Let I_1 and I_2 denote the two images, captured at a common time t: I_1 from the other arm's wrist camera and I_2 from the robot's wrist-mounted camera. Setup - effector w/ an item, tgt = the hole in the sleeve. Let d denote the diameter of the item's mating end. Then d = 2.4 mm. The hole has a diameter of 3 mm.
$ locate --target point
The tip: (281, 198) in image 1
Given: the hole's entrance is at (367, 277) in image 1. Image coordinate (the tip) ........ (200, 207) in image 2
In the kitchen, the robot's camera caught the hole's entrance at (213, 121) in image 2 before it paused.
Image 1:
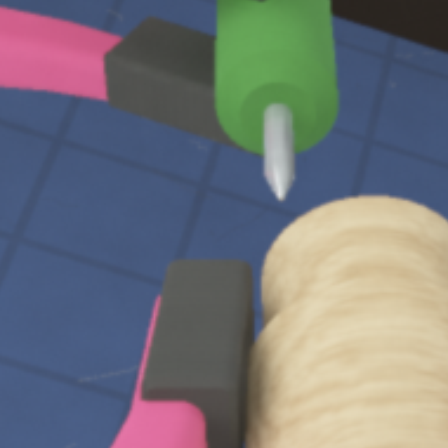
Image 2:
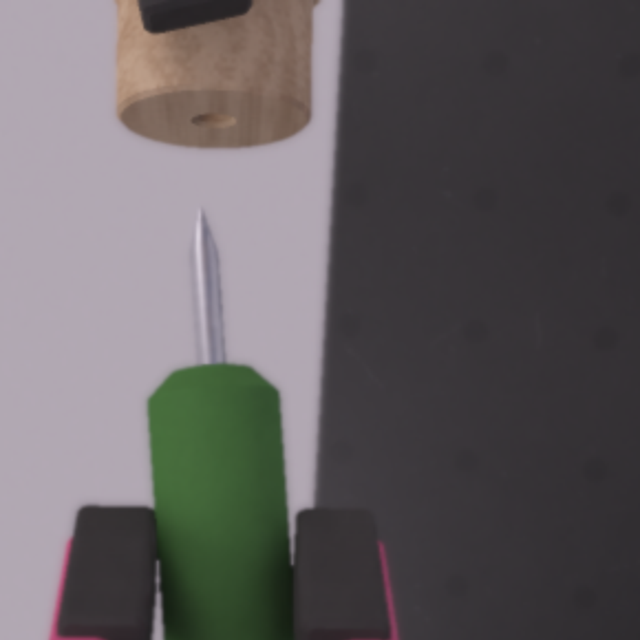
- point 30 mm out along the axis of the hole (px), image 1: (345, 56)
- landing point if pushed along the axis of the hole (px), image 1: (284, 270)
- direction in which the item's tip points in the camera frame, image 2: [-0.07, -1.00, 0.02]
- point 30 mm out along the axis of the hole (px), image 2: (208, 487)
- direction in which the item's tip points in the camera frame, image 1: [0.06, 0.61, -0.79]
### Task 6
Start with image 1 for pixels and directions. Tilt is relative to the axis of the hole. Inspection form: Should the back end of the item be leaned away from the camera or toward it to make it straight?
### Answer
The back end should be leaned 5° toward the camera.
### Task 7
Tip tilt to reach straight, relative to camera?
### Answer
5° away from the camera.
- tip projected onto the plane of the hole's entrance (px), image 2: (201, 95)
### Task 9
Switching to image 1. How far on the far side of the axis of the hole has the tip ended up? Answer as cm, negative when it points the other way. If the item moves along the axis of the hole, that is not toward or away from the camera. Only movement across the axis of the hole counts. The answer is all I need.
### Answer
-0.12
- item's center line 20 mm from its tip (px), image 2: (217, 462)
